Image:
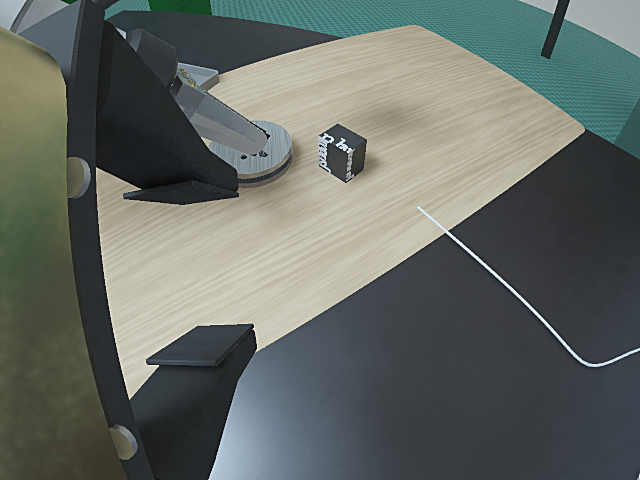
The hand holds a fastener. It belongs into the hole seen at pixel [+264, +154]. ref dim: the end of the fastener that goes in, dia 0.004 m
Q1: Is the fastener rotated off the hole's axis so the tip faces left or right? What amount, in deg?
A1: Unclear from this view: probably between 17 degrees left and 32 degrees right. A closer look or another angle would help.
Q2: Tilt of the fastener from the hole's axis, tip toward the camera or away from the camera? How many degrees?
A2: Hard to tell from this view: probably between 19 degrees toward and 43 degrees away. I'd look again from closer, or from another side.
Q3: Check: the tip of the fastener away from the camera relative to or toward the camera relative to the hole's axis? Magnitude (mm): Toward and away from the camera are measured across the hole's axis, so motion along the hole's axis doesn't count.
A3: toward, 11 mm
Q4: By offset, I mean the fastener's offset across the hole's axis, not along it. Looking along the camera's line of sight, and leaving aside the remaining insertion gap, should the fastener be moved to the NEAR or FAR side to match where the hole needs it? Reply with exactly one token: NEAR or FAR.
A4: FAR
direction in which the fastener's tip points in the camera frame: [0.04, 0.63, 0.78]
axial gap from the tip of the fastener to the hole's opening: 9 mm
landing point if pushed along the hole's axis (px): (263,163)
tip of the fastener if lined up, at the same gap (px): (263,146)
